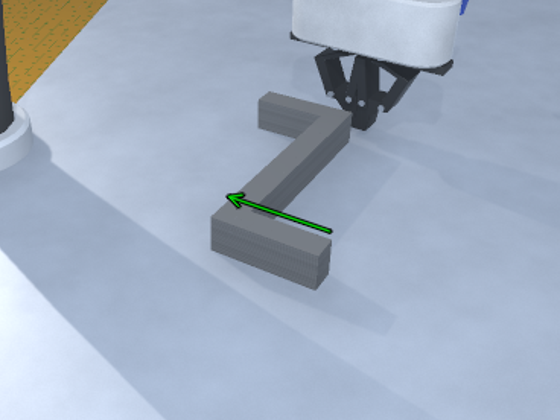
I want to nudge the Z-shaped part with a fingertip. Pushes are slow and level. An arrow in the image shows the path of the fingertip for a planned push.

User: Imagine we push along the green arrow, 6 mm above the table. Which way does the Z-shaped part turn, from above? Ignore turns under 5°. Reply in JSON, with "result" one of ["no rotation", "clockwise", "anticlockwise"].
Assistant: {"result": "clockwise"}

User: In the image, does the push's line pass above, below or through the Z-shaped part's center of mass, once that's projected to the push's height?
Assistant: Below it

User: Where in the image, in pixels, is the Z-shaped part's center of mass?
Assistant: (288, 174)
